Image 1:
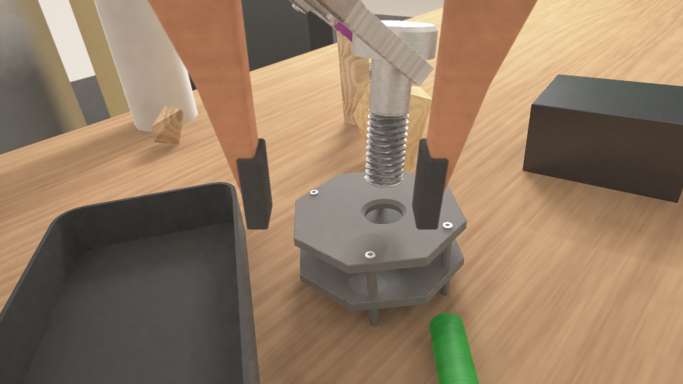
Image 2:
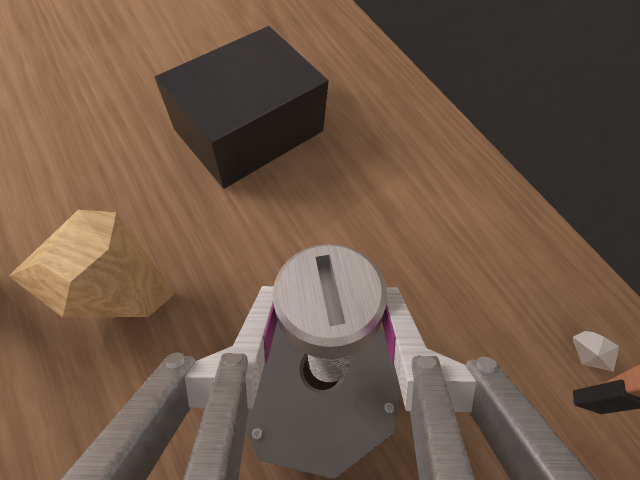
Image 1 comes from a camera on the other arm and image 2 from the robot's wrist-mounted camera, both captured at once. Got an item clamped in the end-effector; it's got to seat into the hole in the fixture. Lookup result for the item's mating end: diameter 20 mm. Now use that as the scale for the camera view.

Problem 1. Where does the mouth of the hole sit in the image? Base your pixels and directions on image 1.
[383, 210]

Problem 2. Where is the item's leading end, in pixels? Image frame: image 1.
[383, 180]

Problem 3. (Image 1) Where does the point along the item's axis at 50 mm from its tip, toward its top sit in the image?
[391, 82]

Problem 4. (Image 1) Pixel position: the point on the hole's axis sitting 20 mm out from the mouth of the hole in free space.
[382, 178]

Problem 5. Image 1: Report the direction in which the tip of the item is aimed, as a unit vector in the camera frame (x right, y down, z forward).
[-0.03, 0.91, 0.41]

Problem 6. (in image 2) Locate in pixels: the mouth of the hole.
[322, 368]

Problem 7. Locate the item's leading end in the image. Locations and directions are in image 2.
[329, 362]

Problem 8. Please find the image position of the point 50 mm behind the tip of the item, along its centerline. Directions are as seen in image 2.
[329, 320]

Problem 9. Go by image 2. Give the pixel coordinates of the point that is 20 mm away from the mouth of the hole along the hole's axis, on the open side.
[325, 362]

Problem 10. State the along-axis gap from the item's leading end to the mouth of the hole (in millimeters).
19.6 mm

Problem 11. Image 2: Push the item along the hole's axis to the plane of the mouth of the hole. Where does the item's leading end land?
[325, 368]

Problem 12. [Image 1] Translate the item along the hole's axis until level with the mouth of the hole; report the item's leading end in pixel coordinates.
[384, 212]

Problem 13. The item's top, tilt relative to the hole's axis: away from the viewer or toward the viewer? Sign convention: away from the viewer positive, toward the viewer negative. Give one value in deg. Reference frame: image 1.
7

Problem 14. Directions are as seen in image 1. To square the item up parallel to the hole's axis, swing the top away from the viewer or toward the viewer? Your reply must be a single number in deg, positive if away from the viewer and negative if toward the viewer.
-7

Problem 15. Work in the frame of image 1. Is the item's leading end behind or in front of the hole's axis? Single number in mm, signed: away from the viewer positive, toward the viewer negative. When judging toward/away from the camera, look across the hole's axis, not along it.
-1.6

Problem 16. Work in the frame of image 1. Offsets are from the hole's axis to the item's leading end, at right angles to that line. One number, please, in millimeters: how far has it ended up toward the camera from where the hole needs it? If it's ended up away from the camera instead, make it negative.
+1.6 mm

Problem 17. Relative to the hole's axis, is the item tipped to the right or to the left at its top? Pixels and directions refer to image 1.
Right
